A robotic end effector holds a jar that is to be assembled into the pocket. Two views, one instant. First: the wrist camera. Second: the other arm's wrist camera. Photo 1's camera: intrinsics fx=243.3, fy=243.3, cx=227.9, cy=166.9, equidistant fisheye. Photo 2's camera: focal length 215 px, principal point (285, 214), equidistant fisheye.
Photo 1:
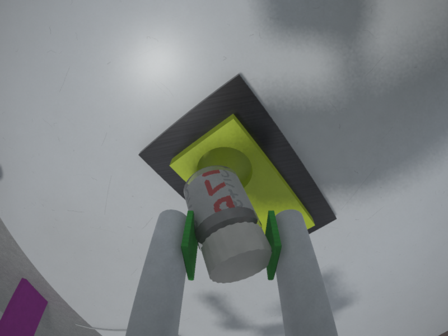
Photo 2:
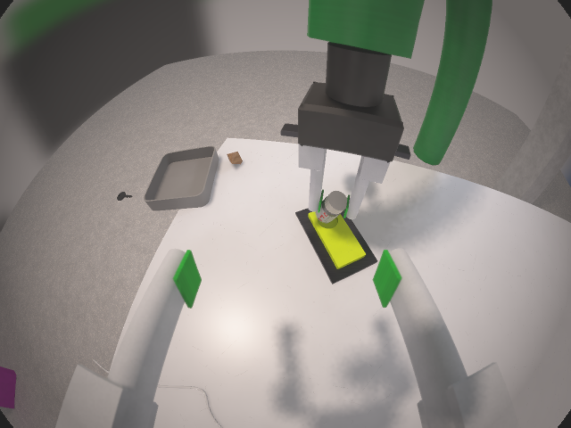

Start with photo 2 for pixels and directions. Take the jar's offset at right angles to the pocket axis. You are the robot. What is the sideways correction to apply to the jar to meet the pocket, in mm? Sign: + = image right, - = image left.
+7 mm
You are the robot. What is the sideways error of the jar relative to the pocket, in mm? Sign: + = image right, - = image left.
-7 mm
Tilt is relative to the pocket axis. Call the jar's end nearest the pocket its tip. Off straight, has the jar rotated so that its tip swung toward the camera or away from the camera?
Away from the camera
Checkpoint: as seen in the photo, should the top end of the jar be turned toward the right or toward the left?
left
